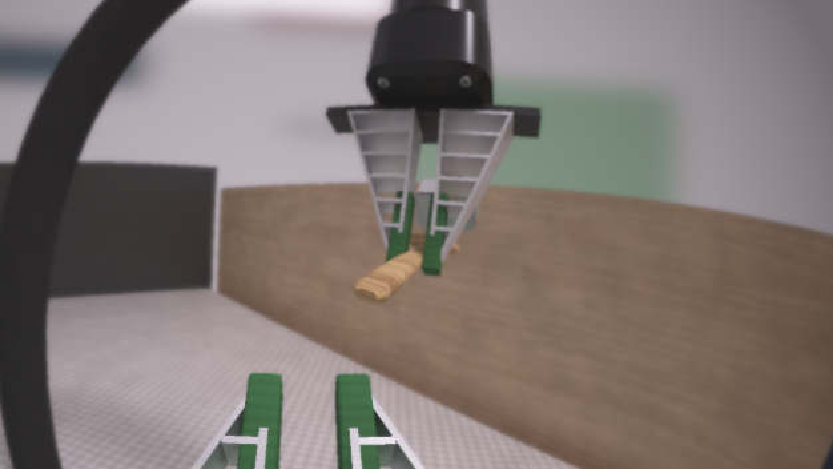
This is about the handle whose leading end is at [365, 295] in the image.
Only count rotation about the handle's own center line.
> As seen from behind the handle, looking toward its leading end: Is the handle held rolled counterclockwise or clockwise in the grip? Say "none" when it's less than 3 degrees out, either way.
counterclockwise

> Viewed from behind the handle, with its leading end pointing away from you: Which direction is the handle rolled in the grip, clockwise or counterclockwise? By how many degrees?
11 degrees counterclockwise

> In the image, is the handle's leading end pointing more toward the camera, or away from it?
toward
